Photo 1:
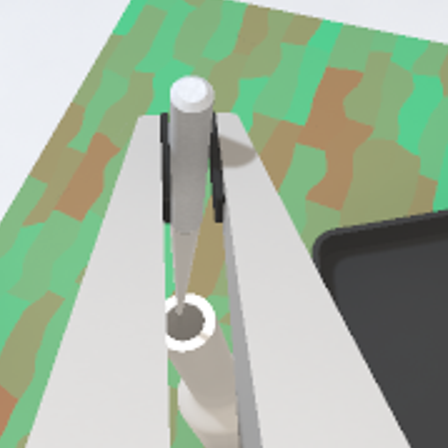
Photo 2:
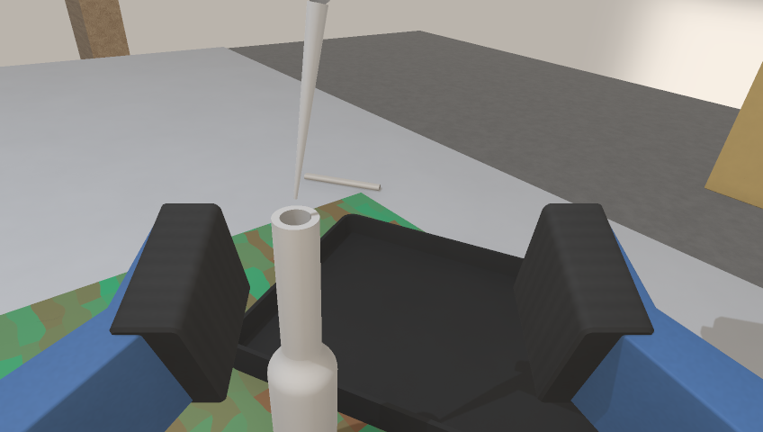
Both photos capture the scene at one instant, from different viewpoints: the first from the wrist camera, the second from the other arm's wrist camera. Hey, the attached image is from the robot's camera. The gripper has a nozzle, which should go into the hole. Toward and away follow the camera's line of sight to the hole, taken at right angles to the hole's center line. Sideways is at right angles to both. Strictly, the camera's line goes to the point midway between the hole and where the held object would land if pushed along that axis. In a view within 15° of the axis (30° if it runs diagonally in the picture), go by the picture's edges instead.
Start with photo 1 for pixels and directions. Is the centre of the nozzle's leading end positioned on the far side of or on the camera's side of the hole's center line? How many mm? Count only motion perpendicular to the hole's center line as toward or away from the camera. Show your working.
Photo 1: lower end at (179, 313), hole at (184, 322)
Photo 2: lower end at (295, 198), hole at (295, 217)
Let g be the gap along the axis, d the offset away from photo 1's camera, and s the offset to the right in photo 1
s ≈ -0.1 mm
In photo 1 it looks 2.2 mm out along the axis: 0.38 g + 0.93 d = 2.2
In photo 2 it looks 5.3 mm out along the axis: 0.86 g + 0.1 d + 0.5 s = 5.3
Solving: g = 6.2 mm, d = -0.2 mm
Answer: camera's side, 0.2 mm
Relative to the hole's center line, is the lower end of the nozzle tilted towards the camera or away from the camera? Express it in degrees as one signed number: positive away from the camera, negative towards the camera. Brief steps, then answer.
Lower end at (179, 313)
50 mm back along its center line: (185, 224)
If it were straight, that would be at (130, 213)
The difference has a component of 30.7 px towards the camera
At about 5.06 px/mm, that's 30.7 / 5.06 = 6.1 mm
Its top leans asin(6.1 / 50) = 7° that way, so its lower end points away from the camera
Answer: 7
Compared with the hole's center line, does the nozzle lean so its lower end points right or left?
left
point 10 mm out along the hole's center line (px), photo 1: (176, 306)
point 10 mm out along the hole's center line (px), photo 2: (294, 187)
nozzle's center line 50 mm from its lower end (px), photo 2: (316, 11)
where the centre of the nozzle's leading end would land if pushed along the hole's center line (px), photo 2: (296, 217)
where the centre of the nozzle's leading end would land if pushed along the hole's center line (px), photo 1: (184, 322)
